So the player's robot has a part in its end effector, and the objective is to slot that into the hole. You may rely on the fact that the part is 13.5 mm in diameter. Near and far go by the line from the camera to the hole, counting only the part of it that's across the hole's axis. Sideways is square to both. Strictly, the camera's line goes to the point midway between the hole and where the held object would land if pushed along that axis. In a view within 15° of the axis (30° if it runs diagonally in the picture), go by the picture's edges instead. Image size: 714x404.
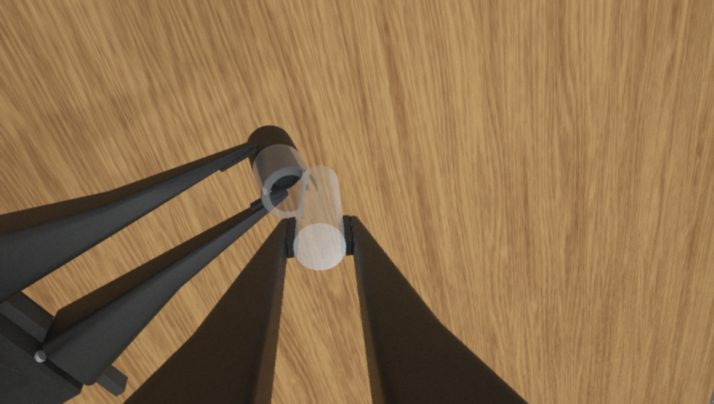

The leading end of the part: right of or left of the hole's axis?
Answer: right
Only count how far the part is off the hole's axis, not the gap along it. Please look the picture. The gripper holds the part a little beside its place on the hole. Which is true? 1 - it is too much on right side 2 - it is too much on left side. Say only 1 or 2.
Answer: 1
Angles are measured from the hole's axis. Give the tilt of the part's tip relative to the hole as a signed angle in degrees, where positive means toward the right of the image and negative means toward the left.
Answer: +10°
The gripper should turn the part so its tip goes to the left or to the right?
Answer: So the tip goes to the left.
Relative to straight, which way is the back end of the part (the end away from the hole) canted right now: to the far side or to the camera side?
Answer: Camera side
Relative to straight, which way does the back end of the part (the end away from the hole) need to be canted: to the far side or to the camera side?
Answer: Far side
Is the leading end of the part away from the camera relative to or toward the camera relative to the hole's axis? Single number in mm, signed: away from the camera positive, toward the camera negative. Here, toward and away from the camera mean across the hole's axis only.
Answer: -0.4
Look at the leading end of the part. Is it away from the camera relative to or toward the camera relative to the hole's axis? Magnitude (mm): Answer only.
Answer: toward, 0.4 mm
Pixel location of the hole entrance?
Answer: (289, 193)
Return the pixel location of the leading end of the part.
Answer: (319, 182)
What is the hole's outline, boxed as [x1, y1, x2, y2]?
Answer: [269, 175, 309, 211]
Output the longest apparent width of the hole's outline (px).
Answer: 41 px
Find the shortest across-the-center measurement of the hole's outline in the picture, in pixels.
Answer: 36 px
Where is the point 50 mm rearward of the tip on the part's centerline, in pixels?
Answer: (319, 243)
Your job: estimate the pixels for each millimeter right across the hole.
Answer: 2.8
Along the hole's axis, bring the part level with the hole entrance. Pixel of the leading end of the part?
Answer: (317, 178)
